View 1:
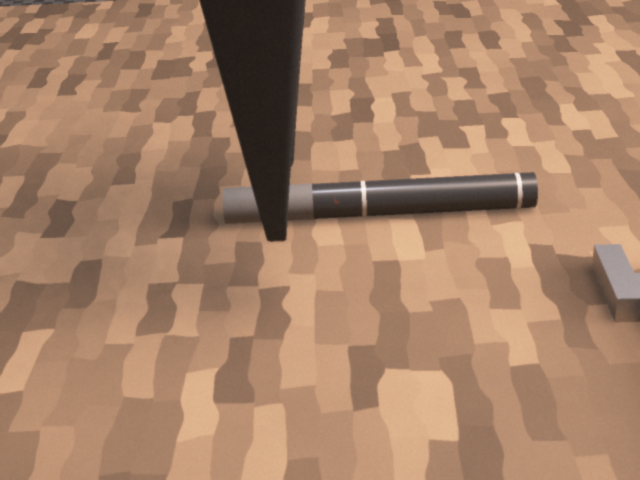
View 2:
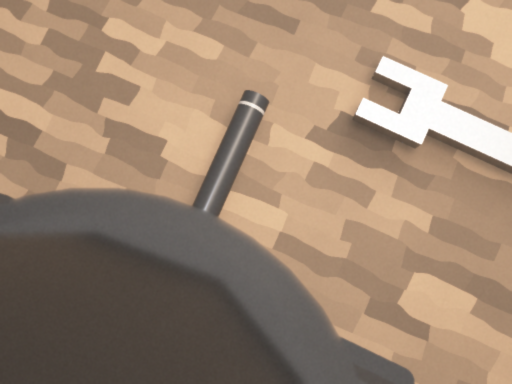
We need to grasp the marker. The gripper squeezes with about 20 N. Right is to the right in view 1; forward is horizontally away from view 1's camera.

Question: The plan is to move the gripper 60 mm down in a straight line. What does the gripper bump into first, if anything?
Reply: The marker
